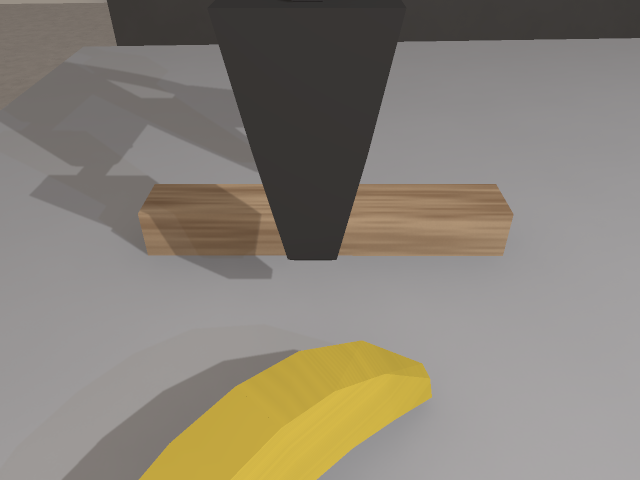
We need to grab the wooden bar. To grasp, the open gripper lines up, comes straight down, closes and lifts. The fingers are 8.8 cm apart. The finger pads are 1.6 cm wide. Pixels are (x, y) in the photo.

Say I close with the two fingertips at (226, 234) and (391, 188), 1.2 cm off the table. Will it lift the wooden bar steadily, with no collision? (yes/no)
no
